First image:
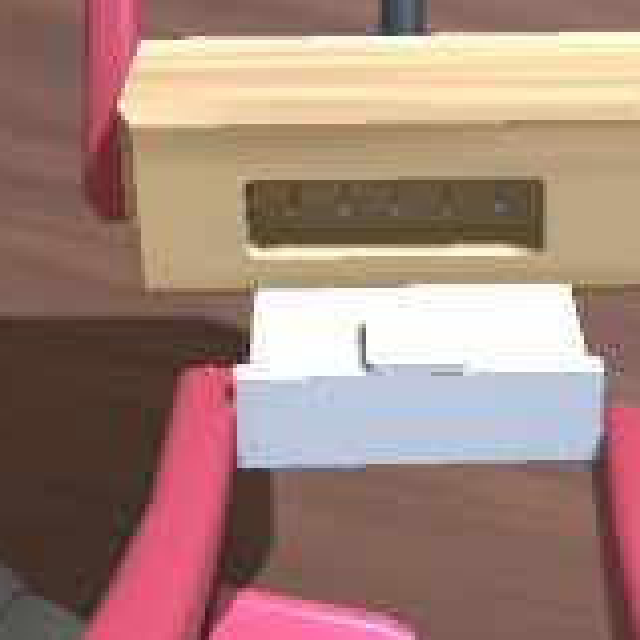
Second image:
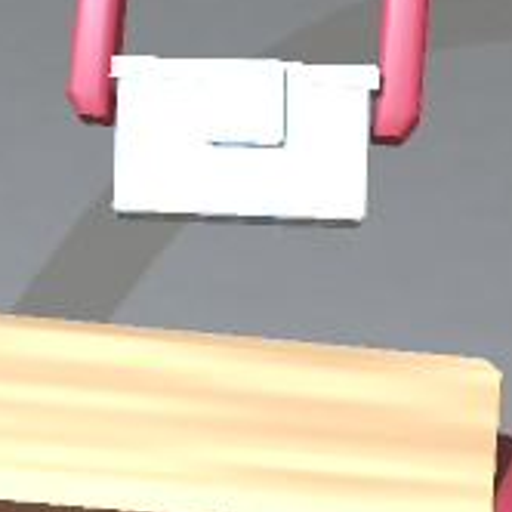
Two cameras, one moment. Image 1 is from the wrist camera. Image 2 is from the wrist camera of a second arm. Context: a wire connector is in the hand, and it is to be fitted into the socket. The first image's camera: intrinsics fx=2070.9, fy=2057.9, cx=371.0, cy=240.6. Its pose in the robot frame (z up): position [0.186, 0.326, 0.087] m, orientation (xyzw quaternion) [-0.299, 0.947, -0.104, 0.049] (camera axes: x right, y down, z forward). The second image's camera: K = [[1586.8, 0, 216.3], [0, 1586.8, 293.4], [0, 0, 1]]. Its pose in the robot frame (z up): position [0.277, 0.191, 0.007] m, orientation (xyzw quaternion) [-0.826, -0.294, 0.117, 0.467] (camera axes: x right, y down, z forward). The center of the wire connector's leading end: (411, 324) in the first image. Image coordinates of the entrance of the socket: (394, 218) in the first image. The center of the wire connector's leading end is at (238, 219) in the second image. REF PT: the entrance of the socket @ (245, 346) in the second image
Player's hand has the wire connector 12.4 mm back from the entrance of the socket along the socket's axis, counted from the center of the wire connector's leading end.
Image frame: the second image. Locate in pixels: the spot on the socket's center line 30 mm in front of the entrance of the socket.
(271, 35)

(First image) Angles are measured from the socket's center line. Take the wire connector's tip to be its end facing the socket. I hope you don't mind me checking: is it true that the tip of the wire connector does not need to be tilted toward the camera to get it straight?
No

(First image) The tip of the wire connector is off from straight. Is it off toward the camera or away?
away

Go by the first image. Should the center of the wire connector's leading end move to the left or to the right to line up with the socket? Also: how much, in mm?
left, 2 mm

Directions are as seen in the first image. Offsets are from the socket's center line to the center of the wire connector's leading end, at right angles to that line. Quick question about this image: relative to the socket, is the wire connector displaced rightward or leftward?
It's displaced rightward.

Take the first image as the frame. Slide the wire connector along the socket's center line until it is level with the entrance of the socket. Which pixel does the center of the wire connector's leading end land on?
(414, 250)

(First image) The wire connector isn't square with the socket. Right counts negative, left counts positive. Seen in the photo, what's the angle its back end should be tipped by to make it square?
3°

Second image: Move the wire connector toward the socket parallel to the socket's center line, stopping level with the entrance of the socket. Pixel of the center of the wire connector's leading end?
(227, 347)

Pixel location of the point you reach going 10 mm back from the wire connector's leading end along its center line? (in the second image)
(242, 117)

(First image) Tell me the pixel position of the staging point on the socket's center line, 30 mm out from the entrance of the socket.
(384, 411)

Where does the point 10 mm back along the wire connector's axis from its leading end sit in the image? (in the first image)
(416, 387)

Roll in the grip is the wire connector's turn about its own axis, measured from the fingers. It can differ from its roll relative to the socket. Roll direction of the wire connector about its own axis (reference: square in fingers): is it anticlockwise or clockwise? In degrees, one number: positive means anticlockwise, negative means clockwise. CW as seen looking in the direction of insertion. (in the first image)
6

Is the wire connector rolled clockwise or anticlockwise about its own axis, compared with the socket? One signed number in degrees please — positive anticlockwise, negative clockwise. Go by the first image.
-1

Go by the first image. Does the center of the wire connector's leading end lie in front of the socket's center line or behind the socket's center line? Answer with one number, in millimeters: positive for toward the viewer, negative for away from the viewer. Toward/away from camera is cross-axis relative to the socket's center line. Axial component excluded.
-3

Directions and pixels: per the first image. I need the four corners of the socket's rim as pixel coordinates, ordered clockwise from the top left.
(242, 180), (545, 177), (545, 254), (247, 258)

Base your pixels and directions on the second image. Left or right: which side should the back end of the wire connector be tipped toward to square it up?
Right

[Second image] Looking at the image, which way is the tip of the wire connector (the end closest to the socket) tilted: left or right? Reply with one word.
right

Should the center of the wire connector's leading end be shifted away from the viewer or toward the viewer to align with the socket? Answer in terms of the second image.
toward

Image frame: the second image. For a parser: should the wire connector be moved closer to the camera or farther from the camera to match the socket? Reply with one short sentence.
It should be moved closer to the camera.
